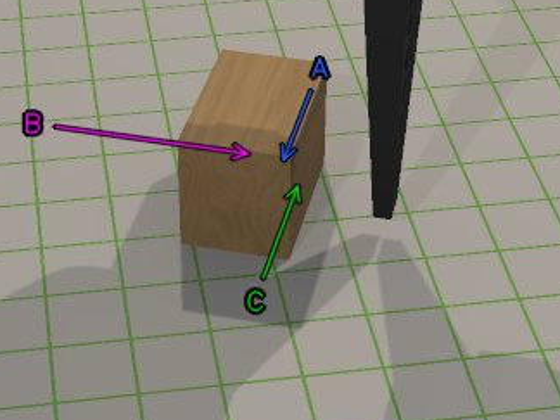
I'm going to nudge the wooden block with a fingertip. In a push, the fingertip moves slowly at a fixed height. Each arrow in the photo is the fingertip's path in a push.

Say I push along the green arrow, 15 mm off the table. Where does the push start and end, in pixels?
From (263, 278) to (297, 186)

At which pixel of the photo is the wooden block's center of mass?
(254, 152)

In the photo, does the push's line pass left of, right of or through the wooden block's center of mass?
Right of it

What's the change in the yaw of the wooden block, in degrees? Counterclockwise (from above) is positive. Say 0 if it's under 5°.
21
